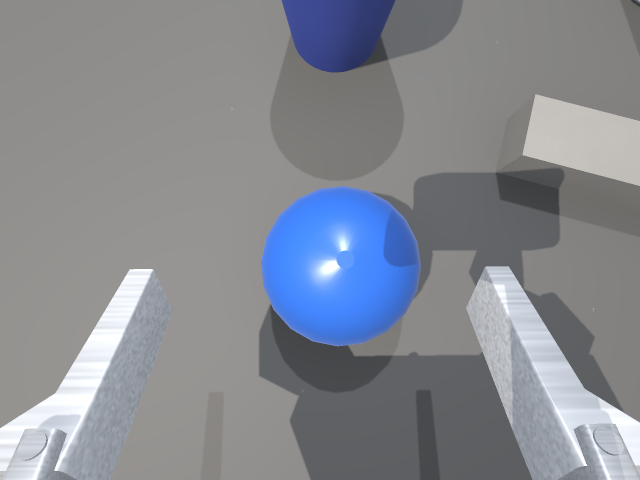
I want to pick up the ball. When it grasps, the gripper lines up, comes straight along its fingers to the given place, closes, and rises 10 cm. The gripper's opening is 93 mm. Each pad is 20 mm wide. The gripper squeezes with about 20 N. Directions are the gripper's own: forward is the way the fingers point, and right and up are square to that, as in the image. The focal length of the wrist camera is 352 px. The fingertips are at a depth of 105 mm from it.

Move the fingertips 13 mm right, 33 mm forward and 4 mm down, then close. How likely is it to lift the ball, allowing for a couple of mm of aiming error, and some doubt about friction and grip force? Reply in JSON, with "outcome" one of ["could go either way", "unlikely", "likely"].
{"outcome": "could go either way"}
